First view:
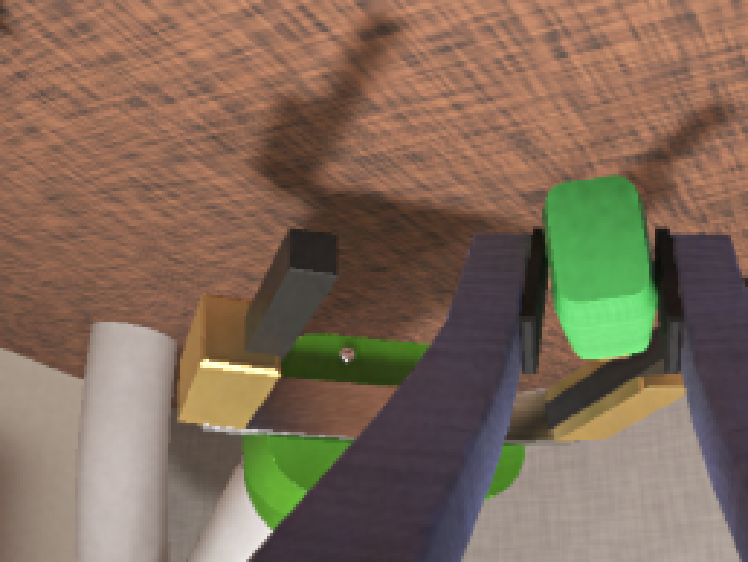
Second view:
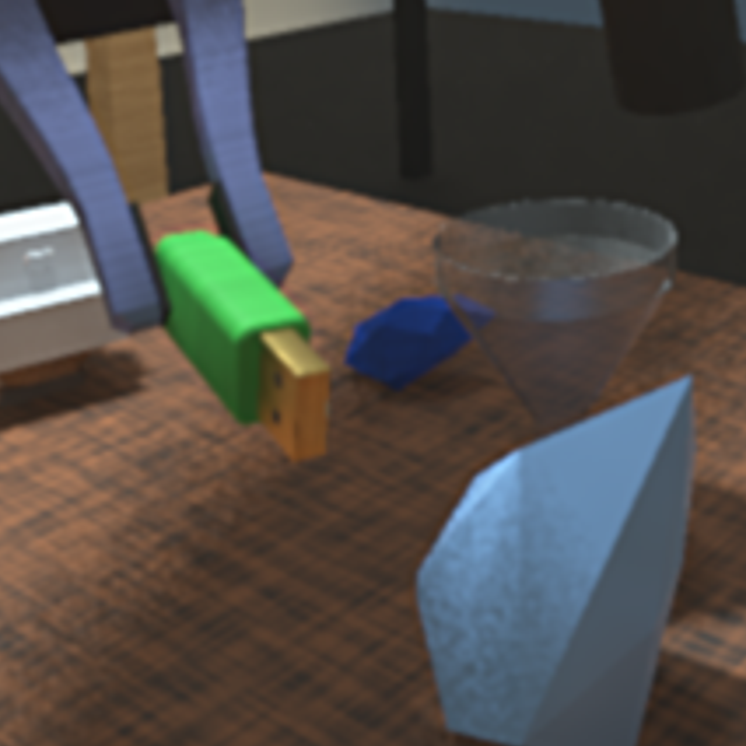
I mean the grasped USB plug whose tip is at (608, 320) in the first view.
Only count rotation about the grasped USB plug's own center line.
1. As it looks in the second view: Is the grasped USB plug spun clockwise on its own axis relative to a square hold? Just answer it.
yes

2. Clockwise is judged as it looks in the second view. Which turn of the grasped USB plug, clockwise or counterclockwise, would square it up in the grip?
counterclockwise
